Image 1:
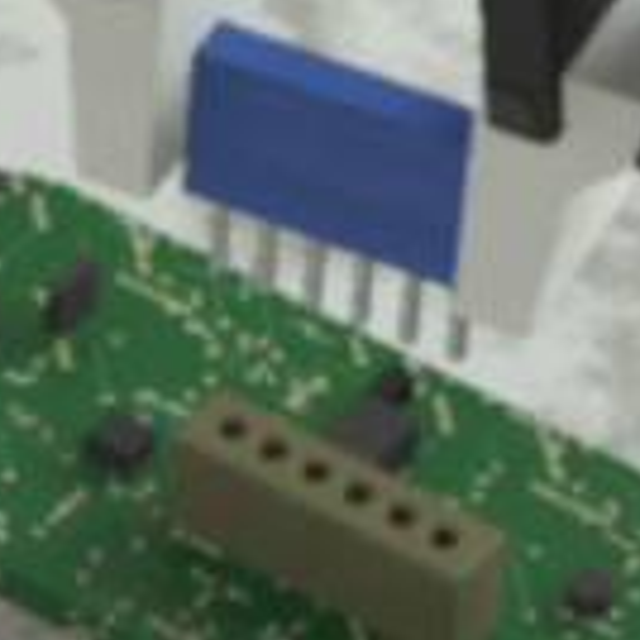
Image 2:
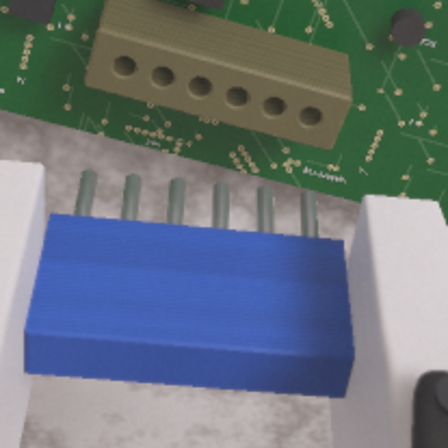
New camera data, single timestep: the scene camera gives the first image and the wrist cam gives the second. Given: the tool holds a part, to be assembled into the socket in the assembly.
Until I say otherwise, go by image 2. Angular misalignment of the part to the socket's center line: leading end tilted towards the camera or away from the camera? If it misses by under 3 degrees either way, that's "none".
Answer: none

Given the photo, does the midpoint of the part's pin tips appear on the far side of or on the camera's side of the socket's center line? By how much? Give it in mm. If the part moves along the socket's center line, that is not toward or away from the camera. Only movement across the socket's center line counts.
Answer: 0.3 mm to the camera's side

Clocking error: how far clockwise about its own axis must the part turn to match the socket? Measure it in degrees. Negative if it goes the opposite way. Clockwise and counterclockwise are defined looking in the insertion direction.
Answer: 10

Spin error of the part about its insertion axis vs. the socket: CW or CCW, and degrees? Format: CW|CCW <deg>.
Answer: CCW 10

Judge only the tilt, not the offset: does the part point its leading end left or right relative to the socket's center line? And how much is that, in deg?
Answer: 2 degrees left

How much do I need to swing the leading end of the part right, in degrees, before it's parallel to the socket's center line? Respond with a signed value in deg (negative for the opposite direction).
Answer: 2

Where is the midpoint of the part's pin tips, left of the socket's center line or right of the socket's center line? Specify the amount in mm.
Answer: 1.2 mm left

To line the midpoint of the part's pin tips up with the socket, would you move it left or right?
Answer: right
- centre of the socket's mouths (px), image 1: [336, 481]
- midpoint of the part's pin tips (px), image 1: [336, 312]
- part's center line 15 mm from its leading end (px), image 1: [346, 194]
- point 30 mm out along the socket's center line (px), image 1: [351, 246]
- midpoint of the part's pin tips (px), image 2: [199, 186]
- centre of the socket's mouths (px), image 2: [218, 93]
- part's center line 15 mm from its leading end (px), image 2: [194, 273]
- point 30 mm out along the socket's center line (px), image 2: [205, 238]
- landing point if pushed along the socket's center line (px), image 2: [209, 90]
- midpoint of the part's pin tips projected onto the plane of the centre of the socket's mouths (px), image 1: [325, 476]

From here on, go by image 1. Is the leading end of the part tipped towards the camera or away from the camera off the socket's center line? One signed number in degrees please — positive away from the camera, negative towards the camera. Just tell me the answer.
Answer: 1
